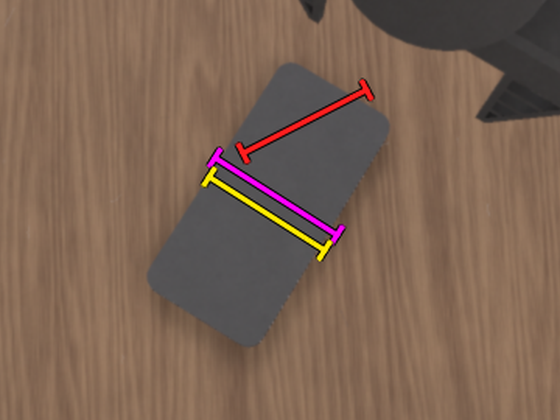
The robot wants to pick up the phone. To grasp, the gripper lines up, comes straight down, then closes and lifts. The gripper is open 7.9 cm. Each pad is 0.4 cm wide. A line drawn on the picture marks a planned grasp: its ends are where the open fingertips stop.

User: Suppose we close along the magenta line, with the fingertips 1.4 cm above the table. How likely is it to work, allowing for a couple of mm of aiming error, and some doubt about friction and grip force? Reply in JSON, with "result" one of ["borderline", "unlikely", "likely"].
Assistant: {"result": "unlikely"}
